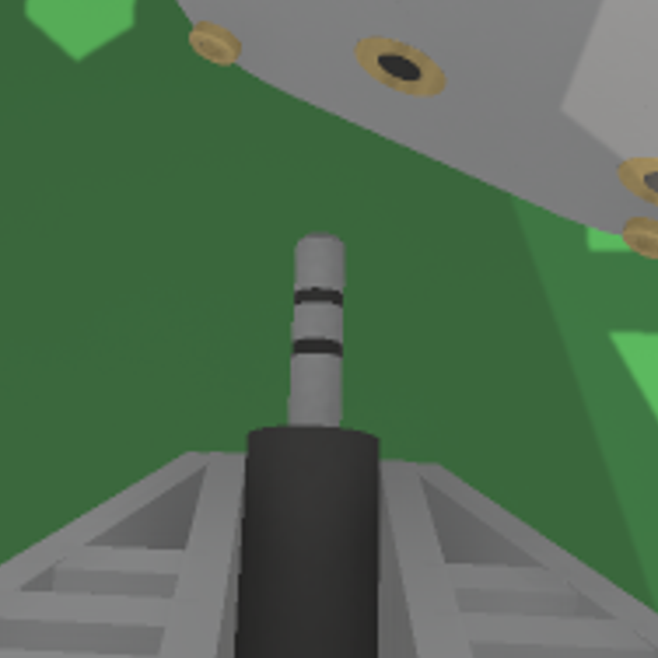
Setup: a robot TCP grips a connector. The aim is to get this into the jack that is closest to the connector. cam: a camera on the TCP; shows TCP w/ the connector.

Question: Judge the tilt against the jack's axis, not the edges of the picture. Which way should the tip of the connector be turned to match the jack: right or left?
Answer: Right
